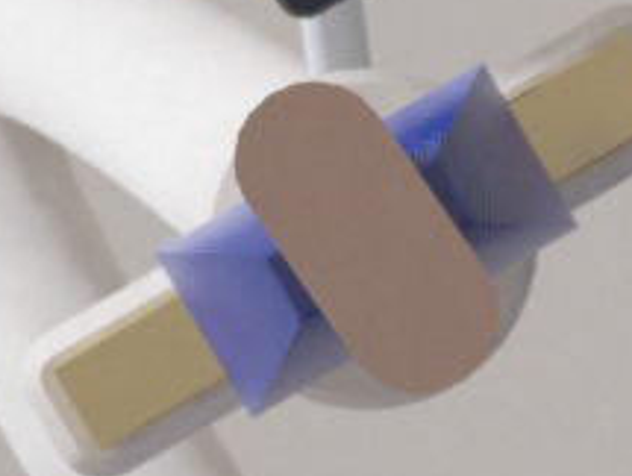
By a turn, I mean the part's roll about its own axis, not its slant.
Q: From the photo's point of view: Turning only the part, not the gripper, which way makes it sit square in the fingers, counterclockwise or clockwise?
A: Clockwise
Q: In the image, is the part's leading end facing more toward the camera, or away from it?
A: Toward
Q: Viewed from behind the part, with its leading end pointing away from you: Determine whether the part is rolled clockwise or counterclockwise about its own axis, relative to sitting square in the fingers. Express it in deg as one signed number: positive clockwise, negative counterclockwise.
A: 4
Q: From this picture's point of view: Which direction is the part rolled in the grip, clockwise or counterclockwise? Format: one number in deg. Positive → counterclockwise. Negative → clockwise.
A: 4
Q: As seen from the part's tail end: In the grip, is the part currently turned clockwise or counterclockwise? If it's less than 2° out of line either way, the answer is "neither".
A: Clockwise
